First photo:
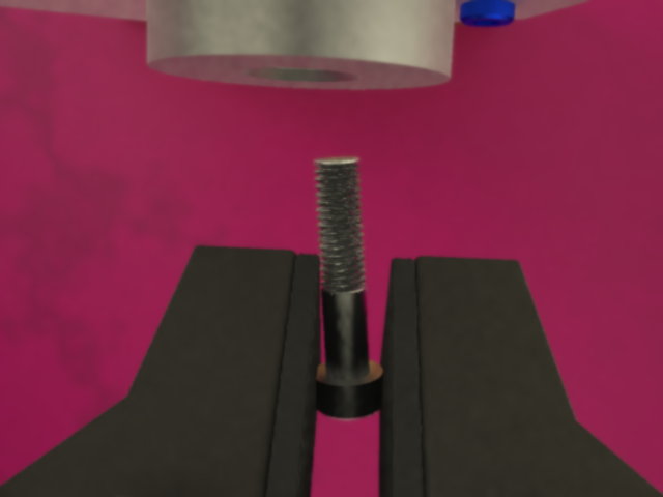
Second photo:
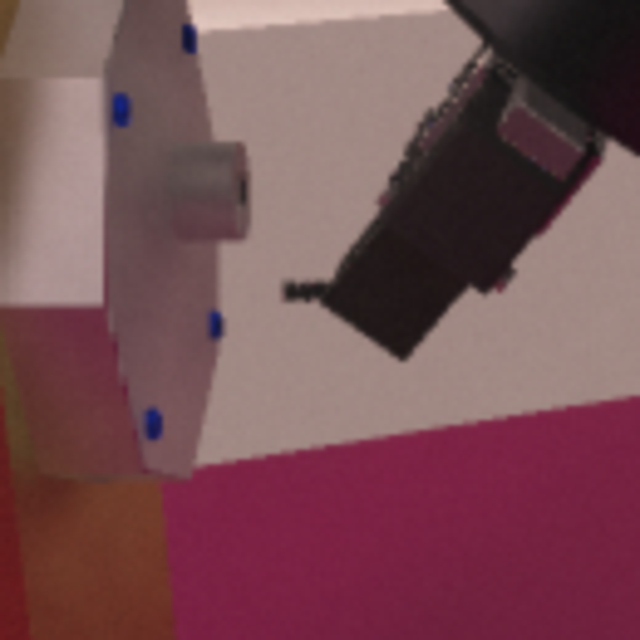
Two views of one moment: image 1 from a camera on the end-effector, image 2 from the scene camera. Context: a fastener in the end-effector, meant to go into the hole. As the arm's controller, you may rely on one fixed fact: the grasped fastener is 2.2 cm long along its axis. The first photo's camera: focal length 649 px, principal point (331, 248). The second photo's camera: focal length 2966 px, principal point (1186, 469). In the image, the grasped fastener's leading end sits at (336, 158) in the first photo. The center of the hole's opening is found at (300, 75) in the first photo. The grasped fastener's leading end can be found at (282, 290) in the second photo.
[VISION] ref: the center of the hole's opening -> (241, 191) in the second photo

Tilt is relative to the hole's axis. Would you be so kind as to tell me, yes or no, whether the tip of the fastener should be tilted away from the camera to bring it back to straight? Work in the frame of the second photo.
Yes
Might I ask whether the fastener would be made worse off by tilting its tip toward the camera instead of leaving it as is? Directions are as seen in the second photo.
Yes
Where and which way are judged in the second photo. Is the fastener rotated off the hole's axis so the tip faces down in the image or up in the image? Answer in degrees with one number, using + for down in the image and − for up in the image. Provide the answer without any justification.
-2
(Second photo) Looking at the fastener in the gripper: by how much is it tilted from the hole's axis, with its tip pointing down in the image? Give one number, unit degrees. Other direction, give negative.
-2
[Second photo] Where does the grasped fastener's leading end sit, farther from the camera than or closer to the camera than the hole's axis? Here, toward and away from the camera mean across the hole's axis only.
farther
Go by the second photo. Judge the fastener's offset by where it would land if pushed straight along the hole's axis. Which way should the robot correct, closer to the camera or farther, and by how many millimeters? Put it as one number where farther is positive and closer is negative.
-6.1 mm
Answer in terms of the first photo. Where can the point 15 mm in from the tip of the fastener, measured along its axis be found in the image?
(345, 332)
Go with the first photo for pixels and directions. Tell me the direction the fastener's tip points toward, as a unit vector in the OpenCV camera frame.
[-0.05, -0.98, -0.21]
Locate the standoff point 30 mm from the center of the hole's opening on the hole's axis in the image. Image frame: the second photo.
(432, 190)
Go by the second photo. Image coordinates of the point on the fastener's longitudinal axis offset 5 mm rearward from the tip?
(314, 291)
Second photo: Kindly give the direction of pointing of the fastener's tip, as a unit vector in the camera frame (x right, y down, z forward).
[-0.97, -0.01, -0.22]
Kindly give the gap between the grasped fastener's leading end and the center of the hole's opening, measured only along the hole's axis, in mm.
4.8
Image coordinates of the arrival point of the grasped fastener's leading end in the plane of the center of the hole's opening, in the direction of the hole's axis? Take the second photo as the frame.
(252, 291)
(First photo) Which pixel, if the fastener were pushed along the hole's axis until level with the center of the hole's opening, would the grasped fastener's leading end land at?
(338, 99)
